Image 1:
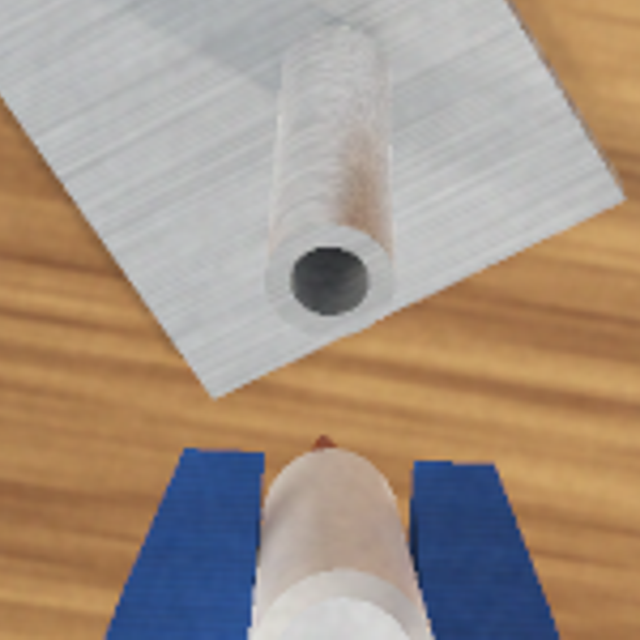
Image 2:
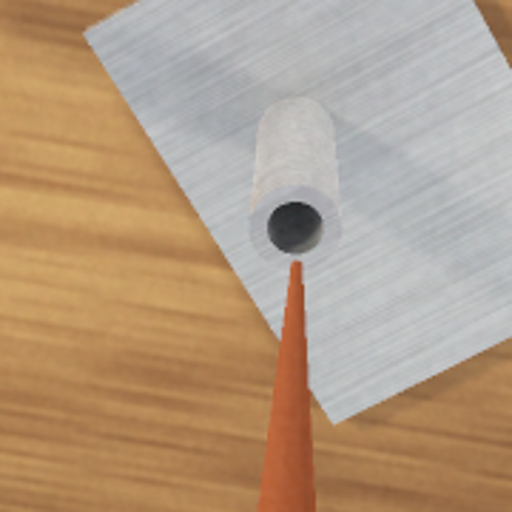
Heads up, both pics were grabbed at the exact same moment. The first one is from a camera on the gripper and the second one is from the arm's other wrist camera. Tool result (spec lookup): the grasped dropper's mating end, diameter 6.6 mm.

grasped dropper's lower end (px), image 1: (323, 443)
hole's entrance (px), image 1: (329, 281)
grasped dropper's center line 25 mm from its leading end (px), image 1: (328, 497)
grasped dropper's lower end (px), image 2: (296, 263)
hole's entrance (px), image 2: (295, 228)
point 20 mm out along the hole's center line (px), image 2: (294, 299)
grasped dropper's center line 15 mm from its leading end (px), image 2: (291, 382)
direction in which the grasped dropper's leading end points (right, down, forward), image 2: [0.04, -0.74, 0.67]
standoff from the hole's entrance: 17.5 mm
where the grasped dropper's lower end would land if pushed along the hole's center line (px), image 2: (297, 204)
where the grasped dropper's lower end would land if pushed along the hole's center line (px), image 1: (327, 311)
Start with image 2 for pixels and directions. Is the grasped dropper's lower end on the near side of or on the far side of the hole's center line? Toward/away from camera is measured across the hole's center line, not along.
near side
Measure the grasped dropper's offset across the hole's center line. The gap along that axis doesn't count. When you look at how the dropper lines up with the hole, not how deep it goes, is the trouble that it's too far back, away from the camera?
No
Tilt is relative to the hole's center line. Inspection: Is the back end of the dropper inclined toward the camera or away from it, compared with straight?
The back end is inclined 32.4° away from the camera.
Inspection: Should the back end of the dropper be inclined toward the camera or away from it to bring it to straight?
The back end should be inclined 32.4° toward the camera.
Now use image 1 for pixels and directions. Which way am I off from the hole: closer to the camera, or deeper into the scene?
Deeper into the scene.
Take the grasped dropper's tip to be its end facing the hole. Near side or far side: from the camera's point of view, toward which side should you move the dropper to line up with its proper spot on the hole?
Near side
